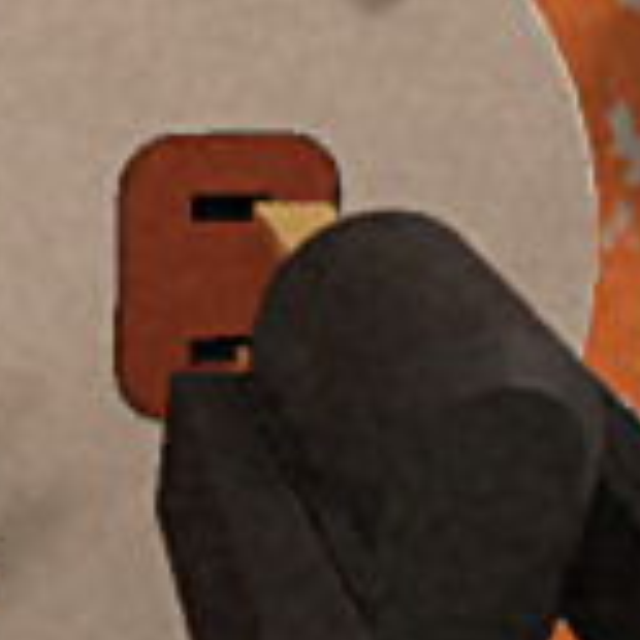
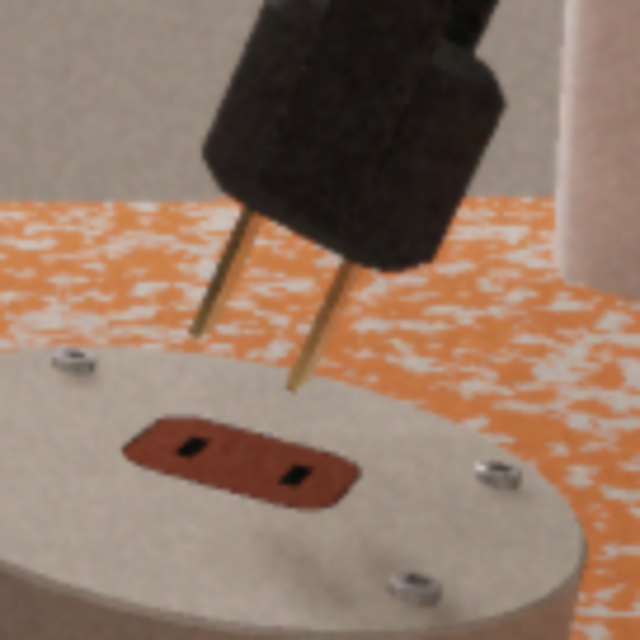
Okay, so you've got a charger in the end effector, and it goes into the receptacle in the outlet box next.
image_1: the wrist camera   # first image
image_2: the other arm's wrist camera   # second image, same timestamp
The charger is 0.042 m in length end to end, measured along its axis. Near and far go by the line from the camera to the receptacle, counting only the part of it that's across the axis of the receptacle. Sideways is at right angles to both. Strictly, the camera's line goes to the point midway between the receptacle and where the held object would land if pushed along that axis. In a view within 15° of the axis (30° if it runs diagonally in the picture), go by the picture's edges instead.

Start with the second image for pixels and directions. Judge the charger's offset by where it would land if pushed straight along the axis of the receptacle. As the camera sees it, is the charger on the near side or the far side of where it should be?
the far side
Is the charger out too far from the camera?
Yes
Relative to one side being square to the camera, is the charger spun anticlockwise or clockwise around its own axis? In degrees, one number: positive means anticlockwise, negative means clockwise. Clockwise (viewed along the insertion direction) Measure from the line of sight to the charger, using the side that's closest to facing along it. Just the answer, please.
-11
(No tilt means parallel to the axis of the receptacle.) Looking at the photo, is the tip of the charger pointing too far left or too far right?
It's pointing too far left.
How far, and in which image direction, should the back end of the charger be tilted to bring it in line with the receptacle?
13° to the left
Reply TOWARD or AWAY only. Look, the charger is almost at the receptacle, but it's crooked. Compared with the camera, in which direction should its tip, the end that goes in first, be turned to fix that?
TOWARD
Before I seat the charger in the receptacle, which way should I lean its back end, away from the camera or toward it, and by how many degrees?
Away from the camera, by 4 degrees.
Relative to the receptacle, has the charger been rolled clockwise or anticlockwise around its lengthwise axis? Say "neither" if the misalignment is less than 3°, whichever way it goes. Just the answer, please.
neither
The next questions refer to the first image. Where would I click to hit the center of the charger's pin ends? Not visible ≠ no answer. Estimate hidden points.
(280, 284)
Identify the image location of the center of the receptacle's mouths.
(229, 279)
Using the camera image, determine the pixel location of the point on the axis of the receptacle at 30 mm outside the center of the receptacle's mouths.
(347, 351)
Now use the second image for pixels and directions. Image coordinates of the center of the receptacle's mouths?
(243, 461)
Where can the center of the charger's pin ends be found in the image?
(249, 358)
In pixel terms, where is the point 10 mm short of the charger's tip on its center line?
(282, 283)
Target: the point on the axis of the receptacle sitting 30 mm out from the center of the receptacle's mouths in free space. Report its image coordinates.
(288, 213)
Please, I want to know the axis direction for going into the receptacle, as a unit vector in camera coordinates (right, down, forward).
[-0.18, 0.95, 0.27]
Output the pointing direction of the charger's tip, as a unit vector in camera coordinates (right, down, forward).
[-0.39, 0.86, 0.33]
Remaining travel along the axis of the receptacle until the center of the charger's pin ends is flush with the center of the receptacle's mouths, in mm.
12.0 mm
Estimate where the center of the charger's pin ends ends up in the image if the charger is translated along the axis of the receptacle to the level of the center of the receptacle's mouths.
(232, 455)
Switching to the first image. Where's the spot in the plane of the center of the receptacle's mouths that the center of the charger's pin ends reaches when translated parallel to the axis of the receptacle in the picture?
(238, 260)
